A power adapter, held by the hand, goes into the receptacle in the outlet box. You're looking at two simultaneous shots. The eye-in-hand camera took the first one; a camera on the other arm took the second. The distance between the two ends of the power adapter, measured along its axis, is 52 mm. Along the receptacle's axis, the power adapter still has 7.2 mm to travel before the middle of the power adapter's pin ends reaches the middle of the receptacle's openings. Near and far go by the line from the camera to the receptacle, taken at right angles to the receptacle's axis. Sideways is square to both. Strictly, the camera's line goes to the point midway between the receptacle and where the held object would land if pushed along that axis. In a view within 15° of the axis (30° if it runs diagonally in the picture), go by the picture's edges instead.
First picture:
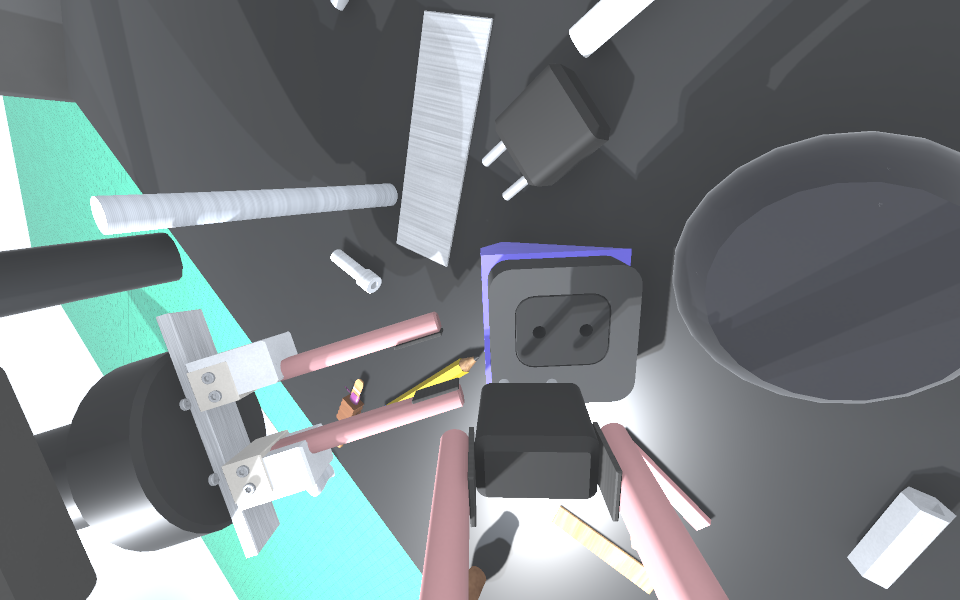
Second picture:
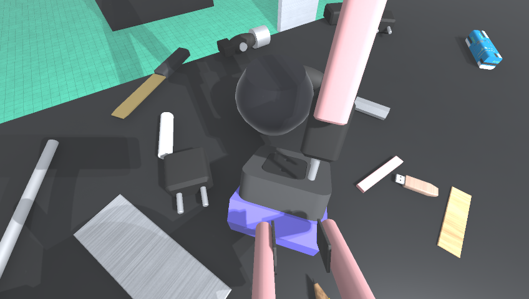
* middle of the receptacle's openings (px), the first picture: (562, 331)
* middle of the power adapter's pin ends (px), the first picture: (527, 383)
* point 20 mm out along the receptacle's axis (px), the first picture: (574, 351)
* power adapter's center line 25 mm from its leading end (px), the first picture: (531, 418)
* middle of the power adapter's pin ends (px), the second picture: (312, 171)
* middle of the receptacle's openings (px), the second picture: (285, 164)
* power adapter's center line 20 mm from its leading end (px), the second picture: (320, 144)
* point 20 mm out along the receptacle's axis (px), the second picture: (291, 139)
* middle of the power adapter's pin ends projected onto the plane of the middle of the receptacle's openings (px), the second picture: (309, 181)
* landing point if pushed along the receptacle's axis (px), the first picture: (525, 374)

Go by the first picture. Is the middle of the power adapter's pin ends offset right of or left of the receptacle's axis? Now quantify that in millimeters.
20.7 mm left

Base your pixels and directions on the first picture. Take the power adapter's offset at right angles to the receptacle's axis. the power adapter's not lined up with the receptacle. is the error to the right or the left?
to the left

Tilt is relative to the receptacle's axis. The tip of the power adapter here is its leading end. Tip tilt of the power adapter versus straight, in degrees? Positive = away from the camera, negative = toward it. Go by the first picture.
+1.9°

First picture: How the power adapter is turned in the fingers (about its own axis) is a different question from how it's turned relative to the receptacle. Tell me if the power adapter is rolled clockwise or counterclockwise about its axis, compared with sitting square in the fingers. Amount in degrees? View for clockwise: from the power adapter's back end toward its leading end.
0.0°

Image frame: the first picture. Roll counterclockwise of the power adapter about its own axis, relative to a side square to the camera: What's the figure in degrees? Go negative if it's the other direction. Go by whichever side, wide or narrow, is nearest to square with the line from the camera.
-4.8

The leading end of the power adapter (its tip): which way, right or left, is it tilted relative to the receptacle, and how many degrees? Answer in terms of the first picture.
Right, 4.2°

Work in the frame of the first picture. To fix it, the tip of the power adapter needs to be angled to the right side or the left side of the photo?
It needs to be angled to the left side.

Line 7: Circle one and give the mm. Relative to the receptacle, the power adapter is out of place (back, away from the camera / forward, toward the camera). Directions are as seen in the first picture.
Back, away from the camera, 12.4 mm

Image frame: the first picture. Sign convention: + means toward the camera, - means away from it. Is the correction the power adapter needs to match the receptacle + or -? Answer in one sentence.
The correction is +.

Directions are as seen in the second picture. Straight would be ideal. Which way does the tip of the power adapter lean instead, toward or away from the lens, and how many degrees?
Away from the lens, 4.6°

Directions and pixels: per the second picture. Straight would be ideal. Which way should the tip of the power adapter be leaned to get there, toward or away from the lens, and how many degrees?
Toward the lens, 4.6°

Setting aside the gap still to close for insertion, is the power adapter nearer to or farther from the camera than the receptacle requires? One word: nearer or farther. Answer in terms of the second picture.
nearer
